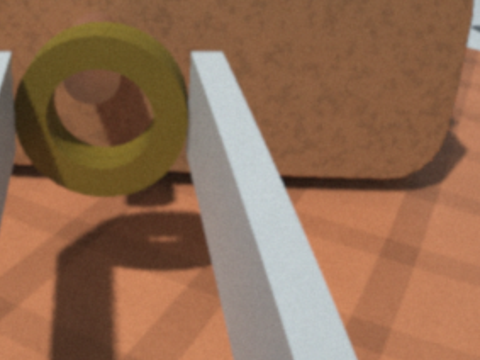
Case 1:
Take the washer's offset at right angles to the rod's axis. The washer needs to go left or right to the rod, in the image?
Left
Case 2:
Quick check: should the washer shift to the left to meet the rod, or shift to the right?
It should shift to the left.
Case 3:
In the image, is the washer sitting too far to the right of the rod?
Yes
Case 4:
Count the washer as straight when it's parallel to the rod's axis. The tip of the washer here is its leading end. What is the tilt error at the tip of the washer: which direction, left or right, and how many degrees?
Right, 5°
